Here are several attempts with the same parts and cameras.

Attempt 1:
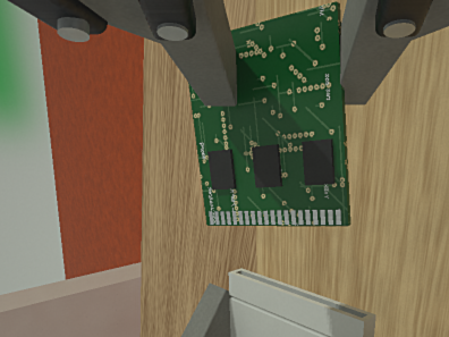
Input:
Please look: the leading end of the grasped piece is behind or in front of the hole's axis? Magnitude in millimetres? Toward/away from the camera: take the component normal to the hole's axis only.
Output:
5.2 mm behind
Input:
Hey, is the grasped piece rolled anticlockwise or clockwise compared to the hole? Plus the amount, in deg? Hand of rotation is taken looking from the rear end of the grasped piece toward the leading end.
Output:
13° anticlockwise
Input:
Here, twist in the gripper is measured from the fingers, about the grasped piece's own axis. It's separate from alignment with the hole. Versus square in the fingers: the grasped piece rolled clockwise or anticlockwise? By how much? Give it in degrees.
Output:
29° clockwise
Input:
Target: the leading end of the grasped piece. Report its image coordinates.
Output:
(272, 225)
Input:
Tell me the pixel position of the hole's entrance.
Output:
(294, 291)
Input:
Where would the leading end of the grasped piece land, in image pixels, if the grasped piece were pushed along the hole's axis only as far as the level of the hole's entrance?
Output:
(272, 283)

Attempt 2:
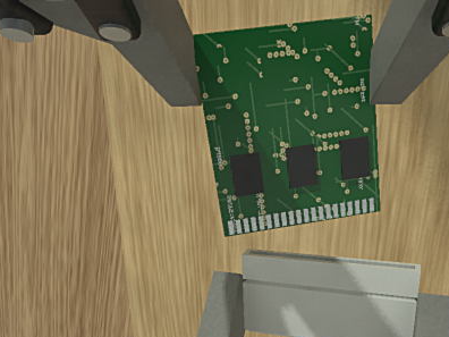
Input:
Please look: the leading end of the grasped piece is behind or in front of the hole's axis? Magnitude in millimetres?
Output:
5.8 mm behind
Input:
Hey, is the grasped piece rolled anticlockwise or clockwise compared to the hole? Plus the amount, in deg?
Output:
26° anticlockwise
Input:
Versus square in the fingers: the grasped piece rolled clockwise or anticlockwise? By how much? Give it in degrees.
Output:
11° anticlockwise
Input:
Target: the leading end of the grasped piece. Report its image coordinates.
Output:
(303, 223)
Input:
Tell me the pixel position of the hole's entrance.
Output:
(328, 259)
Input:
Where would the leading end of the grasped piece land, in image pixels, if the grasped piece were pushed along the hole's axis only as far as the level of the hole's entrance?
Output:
(303, 251)

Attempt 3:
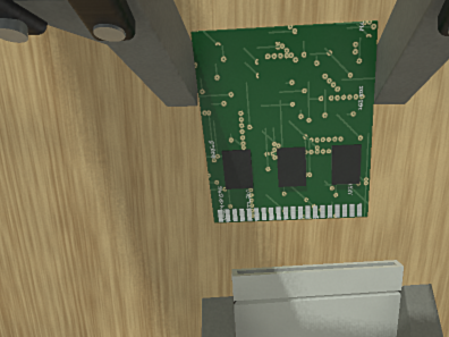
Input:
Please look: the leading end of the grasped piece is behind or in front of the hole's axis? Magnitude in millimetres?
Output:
8.9 mm behind
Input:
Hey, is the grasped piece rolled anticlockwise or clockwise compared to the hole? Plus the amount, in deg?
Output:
9° clockwise
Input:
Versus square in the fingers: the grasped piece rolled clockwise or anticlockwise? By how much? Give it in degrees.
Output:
0°
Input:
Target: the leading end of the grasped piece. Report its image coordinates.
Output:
(290, 219)
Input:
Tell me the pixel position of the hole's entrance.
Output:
(317, 267)
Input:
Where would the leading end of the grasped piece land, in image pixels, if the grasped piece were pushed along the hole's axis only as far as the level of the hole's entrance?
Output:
(290, 255)

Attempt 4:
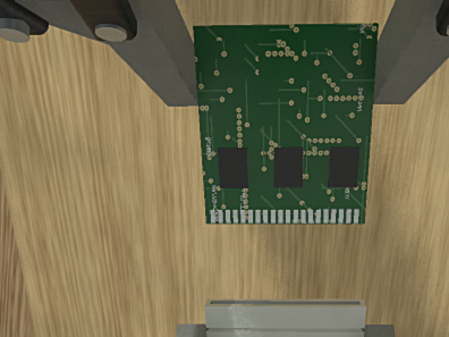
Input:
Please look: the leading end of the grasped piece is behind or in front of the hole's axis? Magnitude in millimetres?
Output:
0.0 mm
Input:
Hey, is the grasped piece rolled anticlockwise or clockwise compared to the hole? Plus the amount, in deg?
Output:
0°
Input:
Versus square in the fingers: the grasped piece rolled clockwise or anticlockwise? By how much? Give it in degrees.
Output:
0°
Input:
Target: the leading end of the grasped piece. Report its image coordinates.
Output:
(285, 223)
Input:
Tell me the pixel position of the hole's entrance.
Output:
(285, 302)
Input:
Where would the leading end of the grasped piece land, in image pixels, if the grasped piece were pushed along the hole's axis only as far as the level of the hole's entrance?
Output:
(285, 302)

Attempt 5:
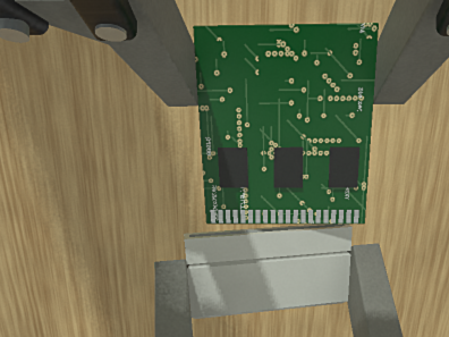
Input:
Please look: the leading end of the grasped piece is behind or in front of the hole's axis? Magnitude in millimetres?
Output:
0.7 mm in front
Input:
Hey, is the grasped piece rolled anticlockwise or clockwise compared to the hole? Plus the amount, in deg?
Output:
14° clockwise
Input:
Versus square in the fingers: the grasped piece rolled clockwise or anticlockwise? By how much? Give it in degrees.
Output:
1° clockwise
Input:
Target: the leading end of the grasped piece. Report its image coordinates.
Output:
(285, 223)
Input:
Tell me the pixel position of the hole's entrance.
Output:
(269, 230)
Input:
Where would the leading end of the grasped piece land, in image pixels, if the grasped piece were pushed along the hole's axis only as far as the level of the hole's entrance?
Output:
(285, 230)

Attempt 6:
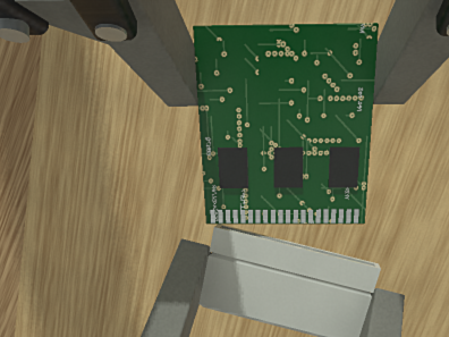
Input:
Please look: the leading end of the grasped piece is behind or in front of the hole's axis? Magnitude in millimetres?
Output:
0.0 mm
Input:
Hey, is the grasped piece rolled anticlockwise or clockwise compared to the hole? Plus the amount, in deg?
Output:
5° anticlockwise
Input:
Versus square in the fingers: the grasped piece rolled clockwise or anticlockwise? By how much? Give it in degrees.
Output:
0°
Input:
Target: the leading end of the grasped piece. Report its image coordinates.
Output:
(285, 223)
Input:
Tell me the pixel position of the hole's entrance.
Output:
(297, 245)
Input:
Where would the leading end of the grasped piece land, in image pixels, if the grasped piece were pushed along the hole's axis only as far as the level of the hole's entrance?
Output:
(280, 241)

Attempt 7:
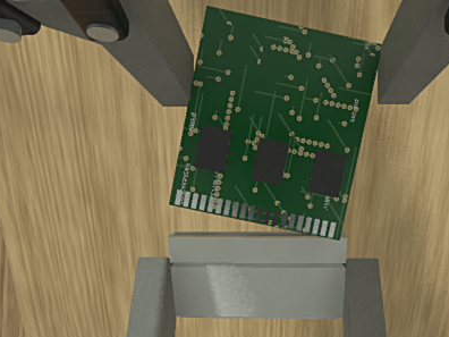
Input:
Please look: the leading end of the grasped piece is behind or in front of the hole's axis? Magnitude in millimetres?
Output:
5.2 mm in front
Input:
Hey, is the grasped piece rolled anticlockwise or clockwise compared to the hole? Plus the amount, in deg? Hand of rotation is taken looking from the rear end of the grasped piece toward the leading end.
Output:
1° anticlockwise
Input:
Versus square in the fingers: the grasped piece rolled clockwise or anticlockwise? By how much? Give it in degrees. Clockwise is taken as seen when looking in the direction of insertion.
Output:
2° anticlockwise
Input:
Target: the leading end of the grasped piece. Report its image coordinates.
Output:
(254, 222)
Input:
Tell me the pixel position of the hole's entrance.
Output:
(257, 234)
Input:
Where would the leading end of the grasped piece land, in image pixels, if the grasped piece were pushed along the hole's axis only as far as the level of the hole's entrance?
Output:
(255, 241)

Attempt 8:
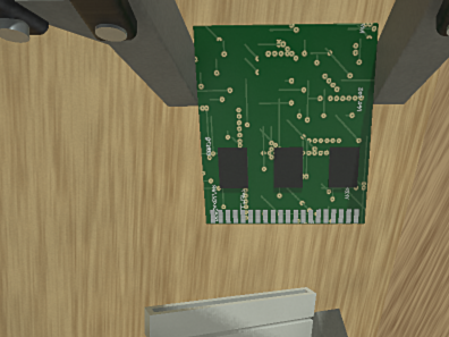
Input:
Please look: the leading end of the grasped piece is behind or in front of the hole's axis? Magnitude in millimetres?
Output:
11.6 mm behind
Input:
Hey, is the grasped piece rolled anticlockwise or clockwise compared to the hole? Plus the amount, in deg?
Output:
30° clockwise
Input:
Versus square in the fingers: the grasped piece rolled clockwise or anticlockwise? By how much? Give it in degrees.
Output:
0°
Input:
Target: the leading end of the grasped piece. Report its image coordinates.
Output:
(285, 223)
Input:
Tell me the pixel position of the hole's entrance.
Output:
(236, 299)
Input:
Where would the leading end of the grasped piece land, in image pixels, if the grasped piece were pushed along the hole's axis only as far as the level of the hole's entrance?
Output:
(279, 286)
